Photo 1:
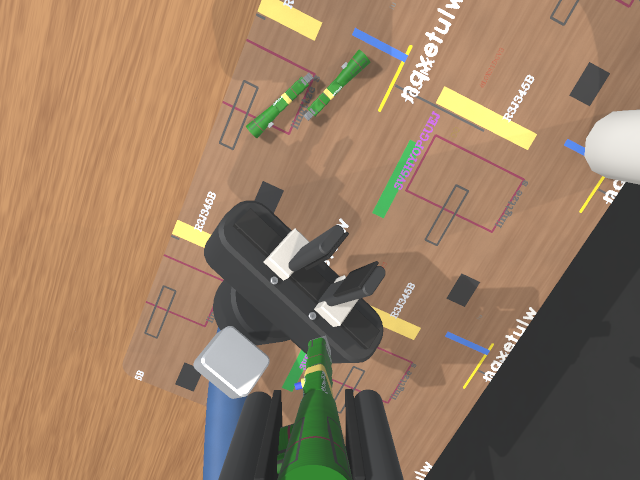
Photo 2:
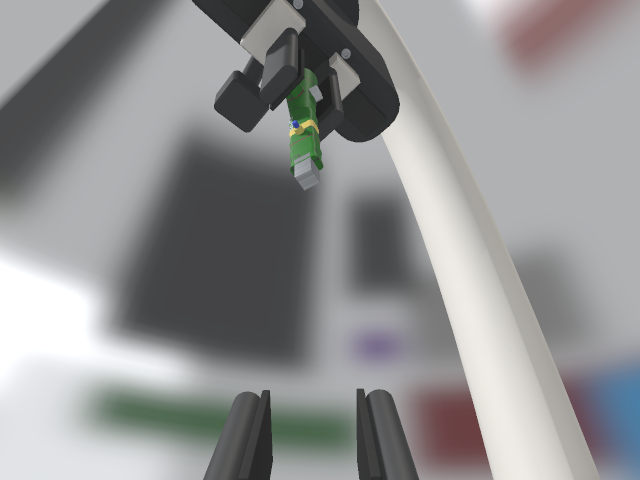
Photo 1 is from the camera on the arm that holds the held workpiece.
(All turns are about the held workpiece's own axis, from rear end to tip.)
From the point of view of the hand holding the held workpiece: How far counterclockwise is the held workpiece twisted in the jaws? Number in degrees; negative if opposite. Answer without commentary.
17
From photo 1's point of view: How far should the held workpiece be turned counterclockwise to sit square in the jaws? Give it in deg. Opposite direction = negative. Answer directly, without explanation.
-17
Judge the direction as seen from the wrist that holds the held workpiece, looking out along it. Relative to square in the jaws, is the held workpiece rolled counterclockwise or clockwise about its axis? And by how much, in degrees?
Counterclockwise, 17°
